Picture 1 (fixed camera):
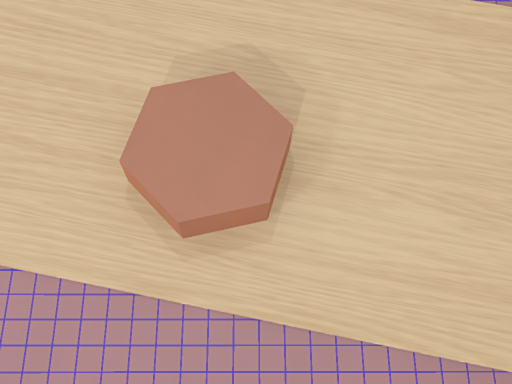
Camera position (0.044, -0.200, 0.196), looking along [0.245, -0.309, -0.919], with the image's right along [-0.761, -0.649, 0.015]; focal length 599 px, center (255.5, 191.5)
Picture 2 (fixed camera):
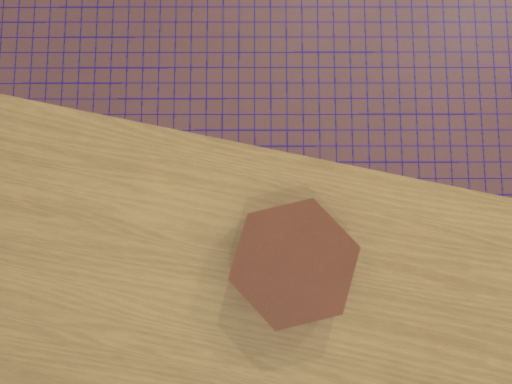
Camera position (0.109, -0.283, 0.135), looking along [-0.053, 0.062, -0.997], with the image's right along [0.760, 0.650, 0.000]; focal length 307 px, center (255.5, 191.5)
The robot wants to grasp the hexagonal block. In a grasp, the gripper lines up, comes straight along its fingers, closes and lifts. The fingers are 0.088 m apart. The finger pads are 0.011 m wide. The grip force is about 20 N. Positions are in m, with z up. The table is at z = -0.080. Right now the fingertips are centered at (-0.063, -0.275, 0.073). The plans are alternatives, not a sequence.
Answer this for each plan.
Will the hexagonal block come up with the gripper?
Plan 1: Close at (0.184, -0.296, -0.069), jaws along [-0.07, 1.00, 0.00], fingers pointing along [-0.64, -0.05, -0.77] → No.
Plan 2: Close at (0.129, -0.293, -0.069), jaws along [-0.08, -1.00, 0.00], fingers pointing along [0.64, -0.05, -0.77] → Yes.
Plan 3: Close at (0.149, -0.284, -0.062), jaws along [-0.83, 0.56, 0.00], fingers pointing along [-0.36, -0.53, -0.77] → Yes.
